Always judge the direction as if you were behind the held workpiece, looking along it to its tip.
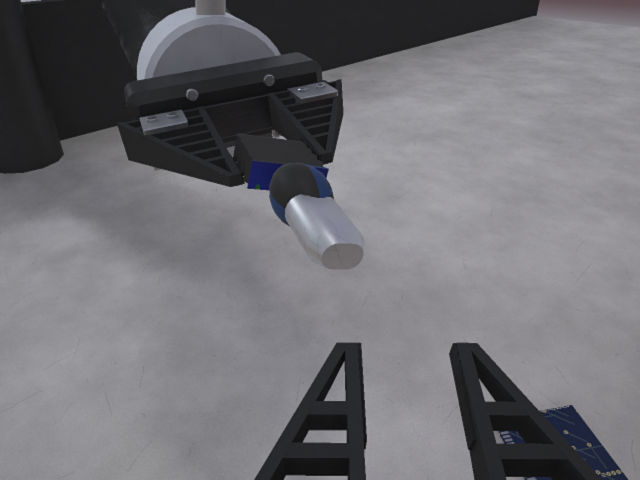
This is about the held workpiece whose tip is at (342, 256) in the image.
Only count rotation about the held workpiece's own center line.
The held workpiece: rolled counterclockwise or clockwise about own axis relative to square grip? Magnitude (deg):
Counterclockwise, 19°
